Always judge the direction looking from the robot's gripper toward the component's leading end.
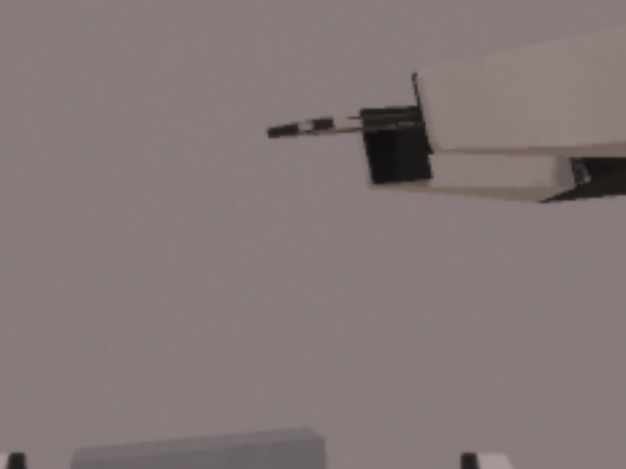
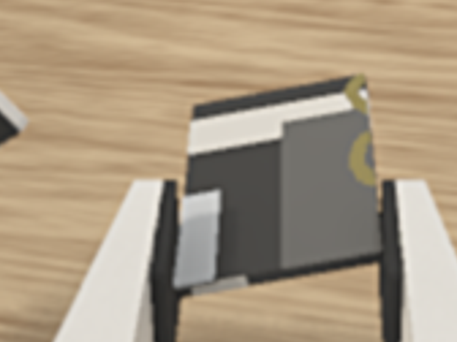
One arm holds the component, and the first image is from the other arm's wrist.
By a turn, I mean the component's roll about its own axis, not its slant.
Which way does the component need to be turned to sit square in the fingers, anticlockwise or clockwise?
Clockwise
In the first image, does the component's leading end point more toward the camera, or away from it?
Toward
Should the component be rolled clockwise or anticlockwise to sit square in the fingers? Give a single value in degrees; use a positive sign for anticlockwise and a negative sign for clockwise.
-12
